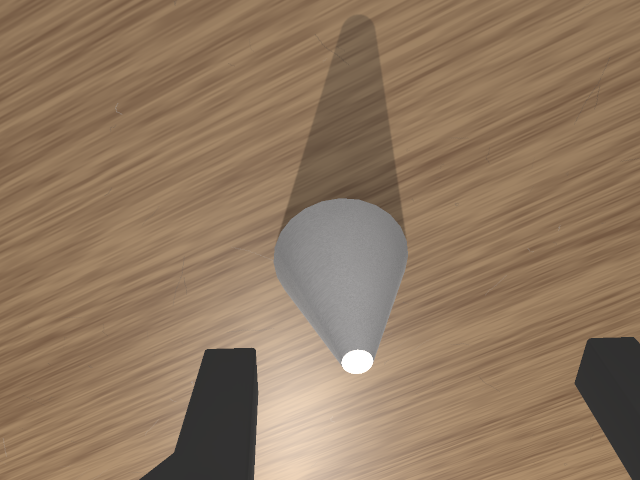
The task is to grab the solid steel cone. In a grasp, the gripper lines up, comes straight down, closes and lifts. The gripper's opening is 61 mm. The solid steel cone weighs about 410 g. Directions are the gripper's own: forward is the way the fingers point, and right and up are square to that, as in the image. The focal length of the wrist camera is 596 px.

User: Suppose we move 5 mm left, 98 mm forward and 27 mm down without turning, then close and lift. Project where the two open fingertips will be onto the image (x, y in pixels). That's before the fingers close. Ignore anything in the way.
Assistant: (255, 236) and (428, 233)

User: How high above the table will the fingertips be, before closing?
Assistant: 16 mm

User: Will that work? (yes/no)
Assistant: no

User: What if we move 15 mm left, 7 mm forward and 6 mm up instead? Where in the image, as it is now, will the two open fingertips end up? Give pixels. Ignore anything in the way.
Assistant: (175, 325) and (495, 317)

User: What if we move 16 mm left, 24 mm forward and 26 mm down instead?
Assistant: (198, 387) and (449, 379)

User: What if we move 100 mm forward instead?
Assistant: (268, 162) and (451, 159)

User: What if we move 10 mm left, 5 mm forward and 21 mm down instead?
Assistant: (216, 433) and (505, 423)

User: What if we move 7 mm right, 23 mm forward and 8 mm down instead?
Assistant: (292, 327) and (557, 320)

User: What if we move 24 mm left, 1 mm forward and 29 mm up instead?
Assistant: (94, 234) and (472, 227)
